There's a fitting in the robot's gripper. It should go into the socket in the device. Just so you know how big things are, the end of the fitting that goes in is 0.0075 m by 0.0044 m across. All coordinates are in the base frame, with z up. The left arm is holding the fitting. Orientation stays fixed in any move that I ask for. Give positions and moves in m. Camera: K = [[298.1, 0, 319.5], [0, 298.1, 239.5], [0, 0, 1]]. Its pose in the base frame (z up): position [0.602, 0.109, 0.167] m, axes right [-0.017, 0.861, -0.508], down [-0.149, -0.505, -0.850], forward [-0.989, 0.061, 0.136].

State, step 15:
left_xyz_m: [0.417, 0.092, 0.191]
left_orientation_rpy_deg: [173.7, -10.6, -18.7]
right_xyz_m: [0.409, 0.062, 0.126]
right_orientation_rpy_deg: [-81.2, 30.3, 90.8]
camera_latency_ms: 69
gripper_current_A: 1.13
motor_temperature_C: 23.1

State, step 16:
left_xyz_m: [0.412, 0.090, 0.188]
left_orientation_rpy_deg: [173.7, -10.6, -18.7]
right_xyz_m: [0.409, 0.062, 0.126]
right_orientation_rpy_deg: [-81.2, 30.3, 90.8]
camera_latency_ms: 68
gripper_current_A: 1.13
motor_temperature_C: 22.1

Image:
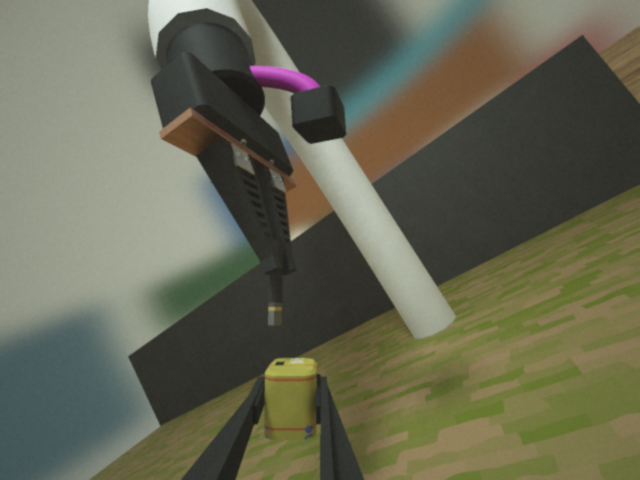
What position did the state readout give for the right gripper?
[0.409, 0.062, 0.126]
